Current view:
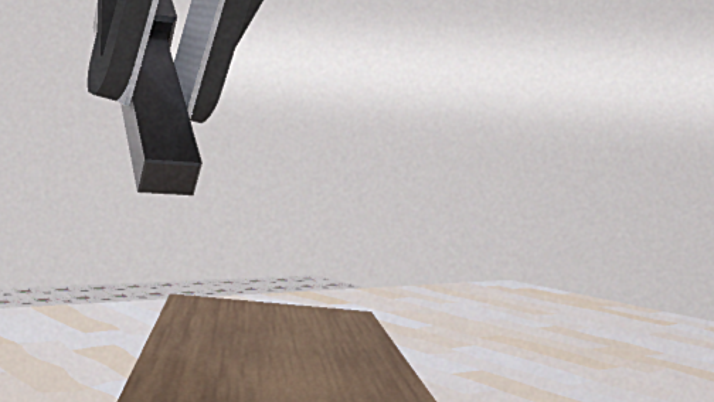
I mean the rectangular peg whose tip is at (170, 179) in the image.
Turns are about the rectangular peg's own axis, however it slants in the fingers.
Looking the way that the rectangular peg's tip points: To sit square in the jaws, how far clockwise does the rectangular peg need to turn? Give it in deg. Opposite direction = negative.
-12
